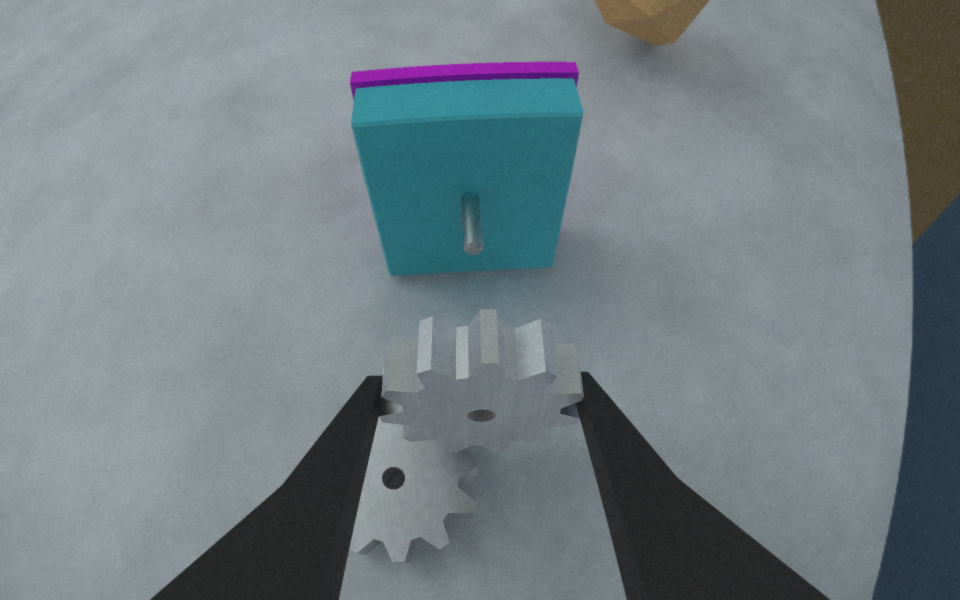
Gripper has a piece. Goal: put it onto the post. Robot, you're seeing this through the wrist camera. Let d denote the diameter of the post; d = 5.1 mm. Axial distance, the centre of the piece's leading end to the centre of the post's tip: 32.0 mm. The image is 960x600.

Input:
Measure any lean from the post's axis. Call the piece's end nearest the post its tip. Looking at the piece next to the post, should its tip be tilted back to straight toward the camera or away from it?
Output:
Its tip should be tilted back toward the camera.
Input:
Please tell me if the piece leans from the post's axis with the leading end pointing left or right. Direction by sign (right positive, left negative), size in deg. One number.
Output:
2.3
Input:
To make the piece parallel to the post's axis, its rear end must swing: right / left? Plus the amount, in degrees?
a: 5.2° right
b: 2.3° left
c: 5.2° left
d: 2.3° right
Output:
d
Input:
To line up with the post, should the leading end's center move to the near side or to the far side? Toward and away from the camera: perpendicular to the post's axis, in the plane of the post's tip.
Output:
near side
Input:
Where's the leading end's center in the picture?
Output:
[480, 367]
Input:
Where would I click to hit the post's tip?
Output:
[473, 250]
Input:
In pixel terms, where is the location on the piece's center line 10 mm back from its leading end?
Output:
[481, 405]
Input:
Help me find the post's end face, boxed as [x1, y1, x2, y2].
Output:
[467, 247, 480, 254]
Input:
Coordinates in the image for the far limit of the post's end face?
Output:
[473, 254]
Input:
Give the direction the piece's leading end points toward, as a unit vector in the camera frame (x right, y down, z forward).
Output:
[-0.02, -0.79, 0.61]
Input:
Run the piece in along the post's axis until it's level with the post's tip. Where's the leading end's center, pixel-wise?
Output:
[472, 254]
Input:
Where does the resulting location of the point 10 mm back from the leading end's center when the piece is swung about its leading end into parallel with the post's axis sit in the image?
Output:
[483, 408]
